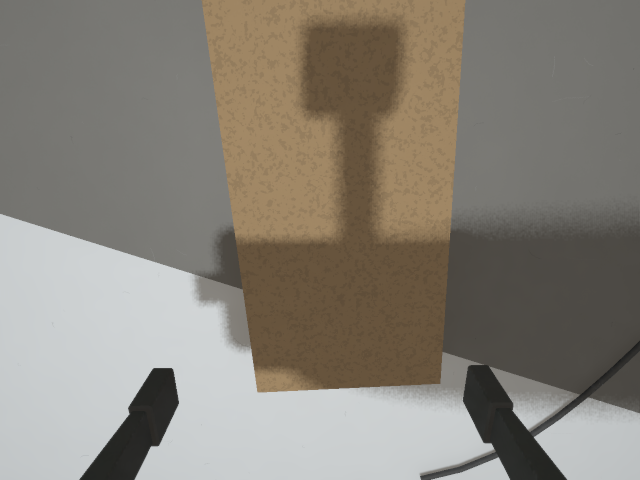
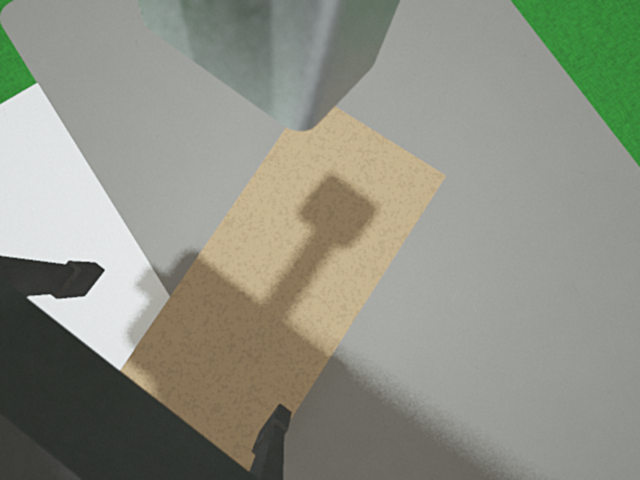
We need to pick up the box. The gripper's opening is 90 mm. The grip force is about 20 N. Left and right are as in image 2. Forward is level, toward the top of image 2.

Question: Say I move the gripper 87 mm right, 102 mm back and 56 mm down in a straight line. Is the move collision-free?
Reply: Yes.
